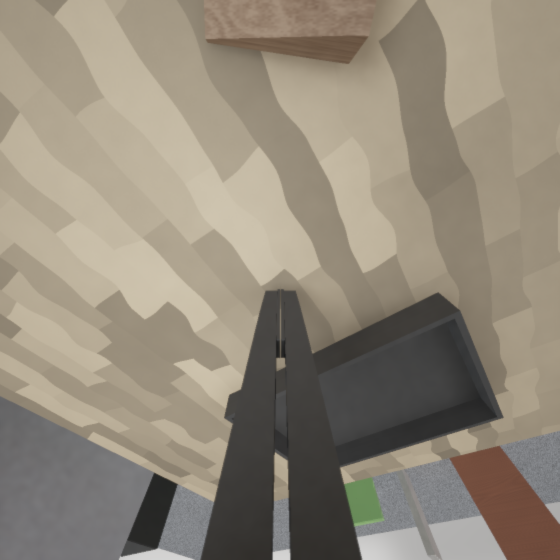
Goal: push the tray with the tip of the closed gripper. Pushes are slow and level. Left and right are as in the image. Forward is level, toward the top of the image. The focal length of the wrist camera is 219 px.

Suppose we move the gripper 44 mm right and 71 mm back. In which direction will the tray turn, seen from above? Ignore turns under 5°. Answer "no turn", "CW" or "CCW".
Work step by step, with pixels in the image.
The push goes from [280, 297] to [338, 375].
In the image, it goes mostly down.
The center of mass is at [358, 400].
The push's line passes through the center of mass.
Pushing down, through the center of mass, slides it with almost no turn.
Answer: no turn

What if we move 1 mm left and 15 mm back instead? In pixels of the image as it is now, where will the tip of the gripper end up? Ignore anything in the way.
[279, 317]

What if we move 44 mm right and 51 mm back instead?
[342, 357]
